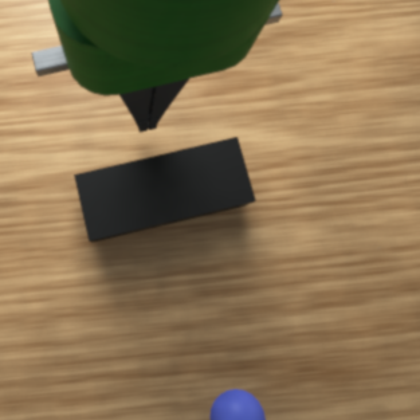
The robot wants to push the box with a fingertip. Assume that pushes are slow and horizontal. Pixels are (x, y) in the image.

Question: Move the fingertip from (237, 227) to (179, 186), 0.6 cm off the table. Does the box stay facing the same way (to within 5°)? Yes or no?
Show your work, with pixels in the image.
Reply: In the image, it goes mostly left.
The center of mass is at (162, 191).
The push's line passes above the center of mass.
Pushing left, above the center of mass, turns it counterclockwise.
Answer: No
